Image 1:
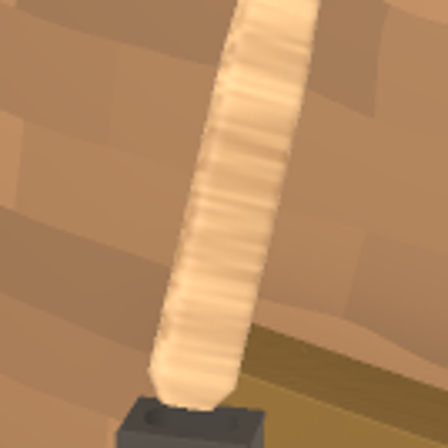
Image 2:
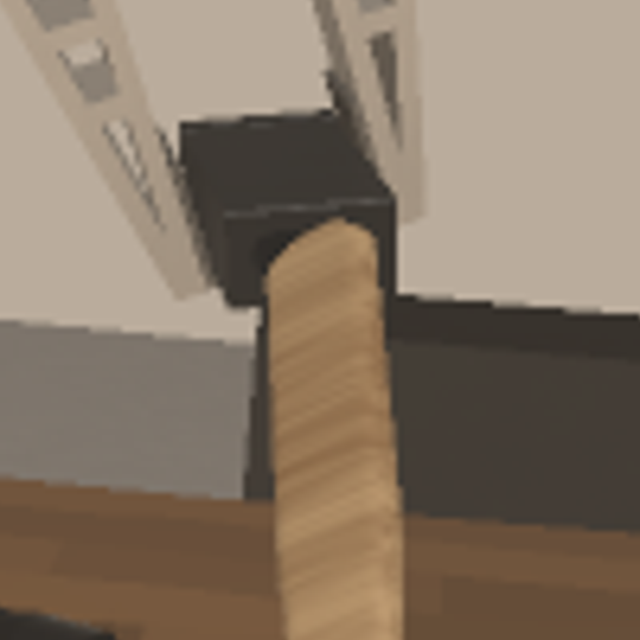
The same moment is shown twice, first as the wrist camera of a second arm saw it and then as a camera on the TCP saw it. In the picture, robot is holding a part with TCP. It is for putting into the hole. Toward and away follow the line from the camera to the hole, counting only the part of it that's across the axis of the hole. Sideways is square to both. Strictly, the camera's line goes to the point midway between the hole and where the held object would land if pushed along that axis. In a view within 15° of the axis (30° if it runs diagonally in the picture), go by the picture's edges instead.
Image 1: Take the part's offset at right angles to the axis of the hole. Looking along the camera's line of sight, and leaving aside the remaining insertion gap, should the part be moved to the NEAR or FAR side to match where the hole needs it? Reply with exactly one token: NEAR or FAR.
FAR
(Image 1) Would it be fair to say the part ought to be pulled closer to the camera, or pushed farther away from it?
pushed
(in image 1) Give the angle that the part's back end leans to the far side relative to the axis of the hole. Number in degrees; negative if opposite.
+16
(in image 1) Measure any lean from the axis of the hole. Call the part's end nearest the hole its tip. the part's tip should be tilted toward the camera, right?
no
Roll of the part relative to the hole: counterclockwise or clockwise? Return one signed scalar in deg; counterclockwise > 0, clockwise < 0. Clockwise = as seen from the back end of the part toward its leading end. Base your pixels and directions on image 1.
+32
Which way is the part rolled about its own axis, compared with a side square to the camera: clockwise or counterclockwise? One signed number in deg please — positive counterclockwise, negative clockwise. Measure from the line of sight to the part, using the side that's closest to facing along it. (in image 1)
+22
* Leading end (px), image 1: (186, 405)
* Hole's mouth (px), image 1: (191, 420)
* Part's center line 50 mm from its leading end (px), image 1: (261, 82)
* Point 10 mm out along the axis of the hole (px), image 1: (191, 362)
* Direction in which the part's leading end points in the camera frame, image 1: [-0.23, 0.97, 0.02]
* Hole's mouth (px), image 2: (313, 254)
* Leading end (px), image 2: (319, 241)
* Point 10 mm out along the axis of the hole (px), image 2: (329, 282)
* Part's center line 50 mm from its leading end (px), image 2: (339, 538)
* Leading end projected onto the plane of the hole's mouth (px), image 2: (312, 230)
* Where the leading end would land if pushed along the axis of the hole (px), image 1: (186, 429)
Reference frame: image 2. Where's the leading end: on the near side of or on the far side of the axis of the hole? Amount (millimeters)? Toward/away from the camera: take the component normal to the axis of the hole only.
Near side, 3 mm
